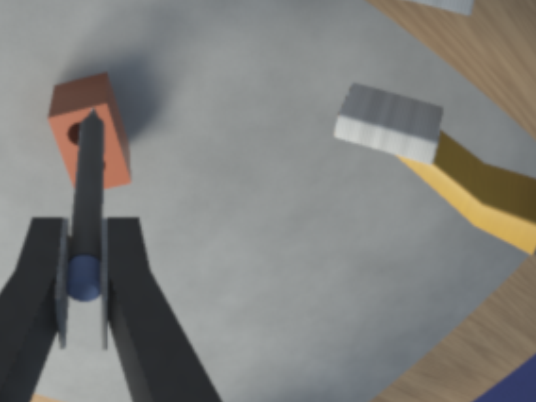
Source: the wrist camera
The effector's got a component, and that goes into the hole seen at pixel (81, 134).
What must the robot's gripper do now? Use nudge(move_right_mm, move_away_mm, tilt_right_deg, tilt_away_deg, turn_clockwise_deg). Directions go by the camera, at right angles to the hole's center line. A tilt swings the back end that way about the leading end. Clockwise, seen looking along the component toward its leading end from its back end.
nudge(-4.1, 16.3, 0, 0, 0)
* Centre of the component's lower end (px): [93, 108]
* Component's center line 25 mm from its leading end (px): [91, 141]
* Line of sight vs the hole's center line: 30 degrees
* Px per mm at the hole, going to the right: 2.4
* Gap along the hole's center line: 7.8 mm
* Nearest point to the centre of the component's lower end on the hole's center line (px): [80, 143]
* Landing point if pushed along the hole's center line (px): [94, 99]
